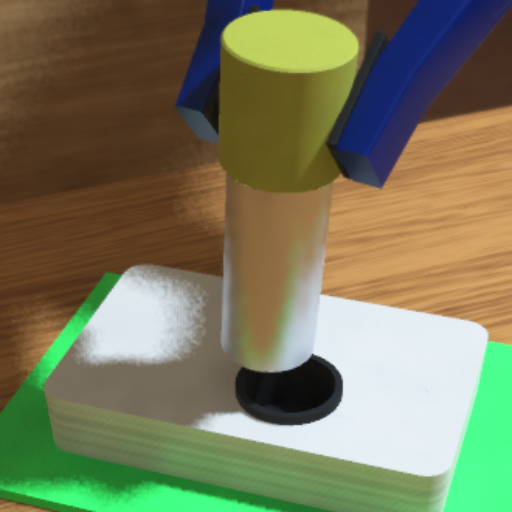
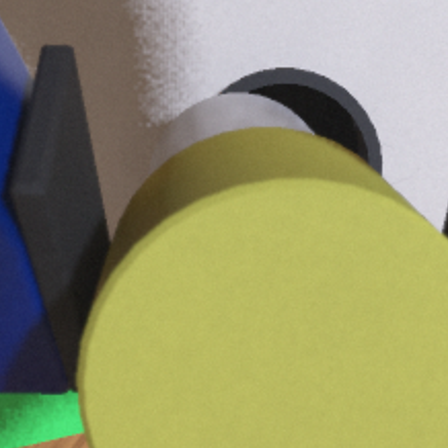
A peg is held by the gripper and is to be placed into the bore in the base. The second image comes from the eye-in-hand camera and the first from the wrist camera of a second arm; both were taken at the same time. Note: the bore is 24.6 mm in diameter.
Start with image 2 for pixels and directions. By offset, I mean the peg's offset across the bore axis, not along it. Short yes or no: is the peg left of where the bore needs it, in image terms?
Yes
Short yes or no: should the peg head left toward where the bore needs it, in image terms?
No
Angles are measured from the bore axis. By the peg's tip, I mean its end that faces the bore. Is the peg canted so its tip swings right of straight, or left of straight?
Left
